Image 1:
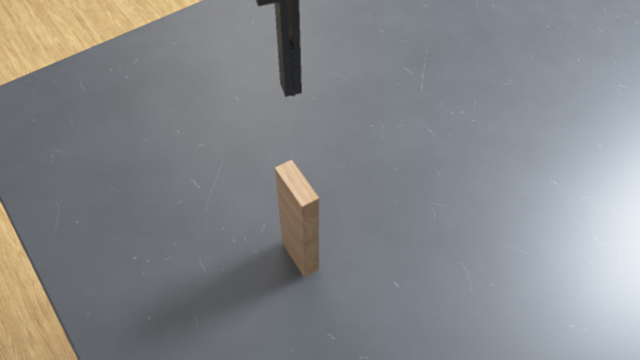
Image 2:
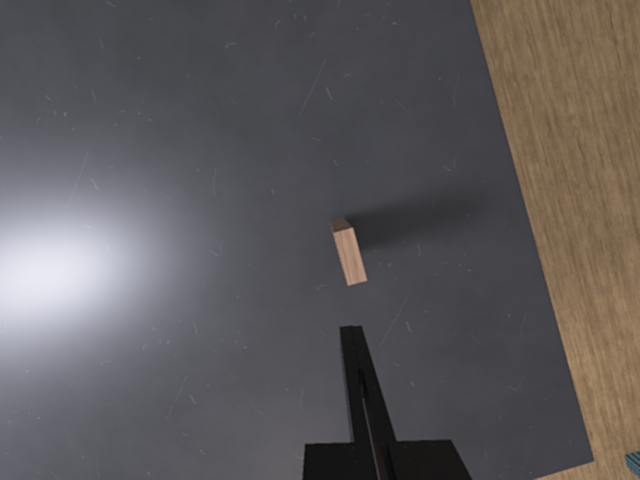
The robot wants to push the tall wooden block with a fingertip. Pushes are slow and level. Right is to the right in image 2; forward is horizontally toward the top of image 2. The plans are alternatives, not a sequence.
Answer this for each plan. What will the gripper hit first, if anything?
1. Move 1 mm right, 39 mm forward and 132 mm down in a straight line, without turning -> The tall wooden block
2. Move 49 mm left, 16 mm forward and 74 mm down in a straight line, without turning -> Nothing
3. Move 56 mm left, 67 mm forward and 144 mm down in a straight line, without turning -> Nothing
